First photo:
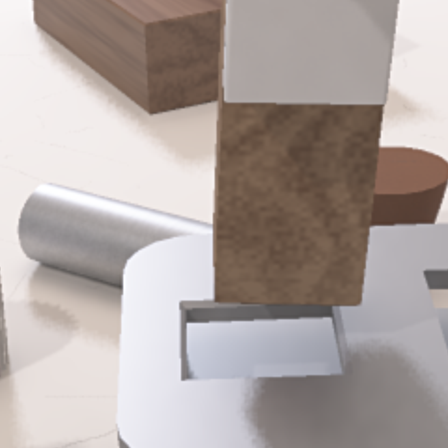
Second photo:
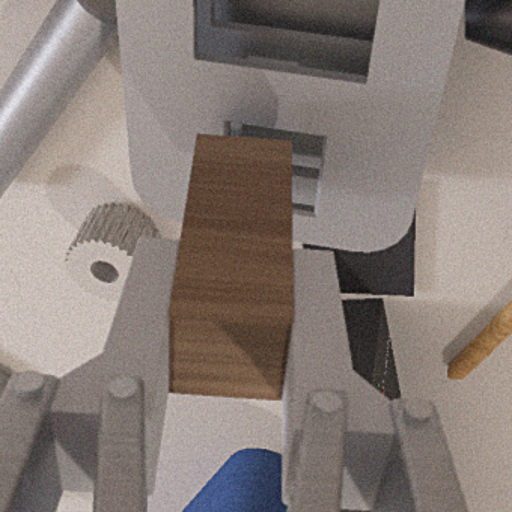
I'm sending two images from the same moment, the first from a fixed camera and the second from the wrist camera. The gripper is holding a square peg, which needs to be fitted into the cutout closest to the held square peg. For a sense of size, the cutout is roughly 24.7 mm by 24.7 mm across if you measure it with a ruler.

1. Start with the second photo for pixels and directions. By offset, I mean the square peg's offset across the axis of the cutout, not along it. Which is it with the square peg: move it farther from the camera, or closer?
Move it farther from the camera, 3 mm.

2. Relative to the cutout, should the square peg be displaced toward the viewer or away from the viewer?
Away from the viewer

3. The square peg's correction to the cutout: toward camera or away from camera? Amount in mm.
Away from camera, 3 mm.

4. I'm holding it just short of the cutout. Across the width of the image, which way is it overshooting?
To the left.

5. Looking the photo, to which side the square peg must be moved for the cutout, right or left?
Right

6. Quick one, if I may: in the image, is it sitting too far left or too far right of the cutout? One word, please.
left

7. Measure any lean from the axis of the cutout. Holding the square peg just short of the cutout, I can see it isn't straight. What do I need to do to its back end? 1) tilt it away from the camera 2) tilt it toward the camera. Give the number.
1

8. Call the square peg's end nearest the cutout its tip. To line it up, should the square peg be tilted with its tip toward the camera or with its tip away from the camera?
Tilt it 6° with its tip toward the camera.

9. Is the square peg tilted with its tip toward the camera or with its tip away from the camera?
It's tilted 6° with its tip away from the camera.

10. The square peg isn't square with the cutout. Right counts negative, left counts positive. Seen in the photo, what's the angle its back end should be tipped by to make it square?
9°
